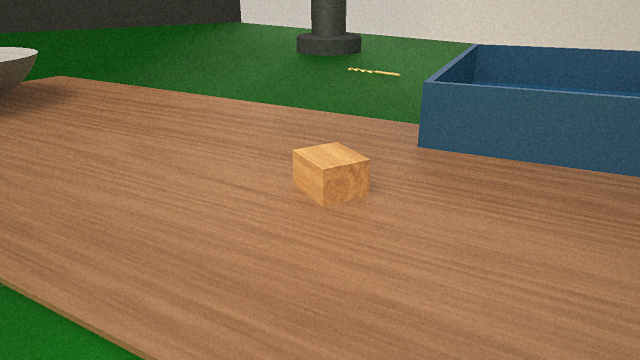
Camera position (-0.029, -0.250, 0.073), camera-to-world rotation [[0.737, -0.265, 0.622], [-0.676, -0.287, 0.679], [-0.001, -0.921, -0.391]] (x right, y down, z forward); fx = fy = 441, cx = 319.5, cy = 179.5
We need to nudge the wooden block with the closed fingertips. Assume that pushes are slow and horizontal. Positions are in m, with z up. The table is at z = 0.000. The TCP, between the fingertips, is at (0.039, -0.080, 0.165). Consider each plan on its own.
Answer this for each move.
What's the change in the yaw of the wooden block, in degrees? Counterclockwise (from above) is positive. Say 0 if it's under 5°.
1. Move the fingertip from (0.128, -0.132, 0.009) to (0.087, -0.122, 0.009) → 47
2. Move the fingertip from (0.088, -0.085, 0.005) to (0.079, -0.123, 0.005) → 15
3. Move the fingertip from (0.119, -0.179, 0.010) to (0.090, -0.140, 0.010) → -15
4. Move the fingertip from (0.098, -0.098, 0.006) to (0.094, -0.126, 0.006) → -24
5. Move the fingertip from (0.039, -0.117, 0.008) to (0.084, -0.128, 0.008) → -26
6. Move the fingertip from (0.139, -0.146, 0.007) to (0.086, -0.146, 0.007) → -29
